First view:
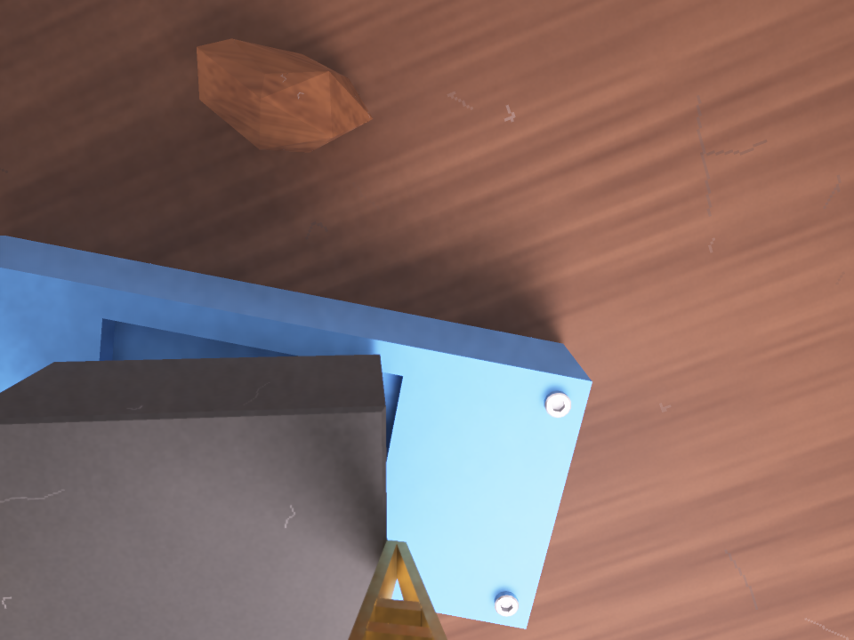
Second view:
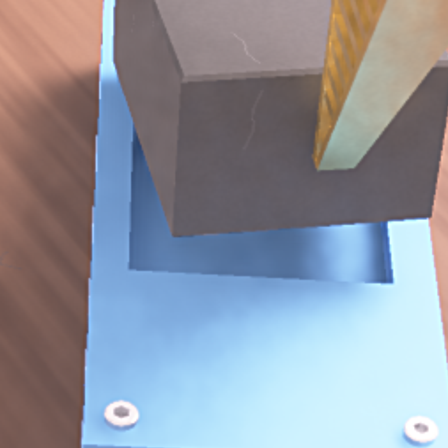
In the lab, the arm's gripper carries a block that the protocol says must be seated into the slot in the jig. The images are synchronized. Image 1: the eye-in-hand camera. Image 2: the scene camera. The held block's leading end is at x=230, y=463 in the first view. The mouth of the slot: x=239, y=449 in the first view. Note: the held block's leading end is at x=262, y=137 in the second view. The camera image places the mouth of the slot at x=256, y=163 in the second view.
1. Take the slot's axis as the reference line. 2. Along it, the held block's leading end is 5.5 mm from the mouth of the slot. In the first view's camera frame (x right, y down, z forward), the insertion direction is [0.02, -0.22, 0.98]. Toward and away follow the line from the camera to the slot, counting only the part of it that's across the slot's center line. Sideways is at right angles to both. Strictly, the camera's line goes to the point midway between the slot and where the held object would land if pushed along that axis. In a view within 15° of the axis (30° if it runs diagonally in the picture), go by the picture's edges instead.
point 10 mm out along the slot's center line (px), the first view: x=221, y=473
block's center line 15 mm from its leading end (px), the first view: x=210, y=504
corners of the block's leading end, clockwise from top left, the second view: x=116, y=64, x=337, y=51, x=425, y=219, x=175, y=237
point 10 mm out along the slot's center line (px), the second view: x=263, y=116
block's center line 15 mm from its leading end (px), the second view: x=269, y=57
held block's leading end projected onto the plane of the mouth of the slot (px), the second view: x=258, y=163
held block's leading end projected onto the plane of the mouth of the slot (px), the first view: x=239, y=451
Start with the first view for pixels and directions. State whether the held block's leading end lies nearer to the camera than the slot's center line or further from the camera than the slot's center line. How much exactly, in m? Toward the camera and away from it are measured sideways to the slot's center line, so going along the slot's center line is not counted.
0.000 m
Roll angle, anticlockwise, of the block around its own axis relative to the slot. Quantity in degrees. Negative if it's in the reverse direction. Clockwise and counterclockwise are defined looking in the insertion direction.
+11
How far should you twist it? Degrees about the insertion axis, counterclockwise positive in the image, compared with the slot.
-11
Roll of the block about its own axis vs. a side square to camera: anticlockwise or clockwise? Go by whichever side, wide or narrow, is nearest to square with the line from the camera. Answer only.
anticlockwise
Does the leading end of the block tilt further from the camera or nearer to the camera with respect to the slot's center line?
further
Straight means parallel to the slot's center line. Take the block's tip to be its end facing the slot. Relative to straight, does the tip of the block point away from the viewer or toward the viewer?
away
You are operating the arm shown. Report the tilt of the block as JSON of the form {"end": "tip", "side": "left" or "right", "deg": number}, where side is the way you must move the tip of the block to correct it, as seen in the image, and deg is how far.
{"end": "tip", "side": "right", "deg": 6}
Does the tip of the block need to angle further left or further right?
Further right
